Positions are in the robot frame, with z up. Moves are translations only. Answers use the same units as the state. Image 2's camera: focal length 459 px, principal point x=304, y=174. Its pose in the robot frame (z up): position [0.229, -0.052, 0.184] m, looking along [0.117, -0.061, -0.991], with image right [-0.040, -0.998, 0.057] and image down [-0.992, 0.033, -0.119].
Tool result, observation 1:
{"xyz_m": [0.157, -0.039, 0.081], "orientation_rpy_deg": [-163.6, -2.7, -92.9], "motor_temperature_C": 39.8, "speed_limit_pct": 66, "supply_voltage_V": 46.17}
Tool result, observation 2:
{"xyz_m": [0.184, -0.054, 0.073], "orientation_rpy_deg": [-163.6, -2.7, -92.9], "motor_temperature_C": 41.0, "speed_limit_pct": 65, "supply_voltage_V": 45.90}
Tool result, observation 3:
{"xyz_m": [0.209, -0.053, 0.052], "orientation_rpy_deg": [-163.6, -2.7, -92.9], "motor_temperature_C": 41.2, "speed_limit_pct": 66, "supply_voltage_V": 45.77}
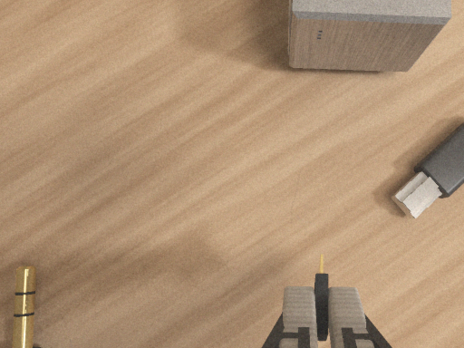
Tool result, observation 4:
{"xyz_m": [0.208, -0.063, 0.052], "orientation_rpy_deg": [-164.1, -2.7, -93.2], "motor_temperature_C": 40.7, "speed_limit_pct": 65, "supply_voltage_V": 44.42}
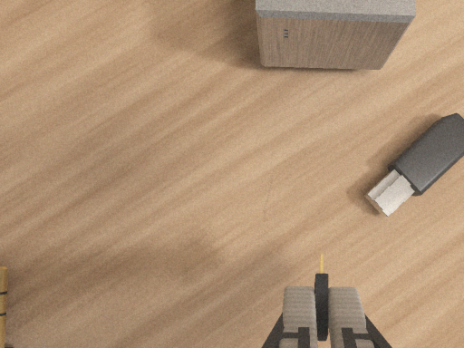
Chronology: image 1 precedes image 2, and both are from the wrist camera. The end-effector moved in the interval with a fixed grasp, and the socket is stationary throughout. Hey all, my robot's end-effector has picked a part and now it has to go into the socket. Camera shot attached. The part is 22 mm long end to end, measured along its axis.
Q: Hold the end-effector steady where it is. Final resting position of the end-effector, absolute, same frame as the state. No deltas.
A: [0.208, -0.063, 0.052]
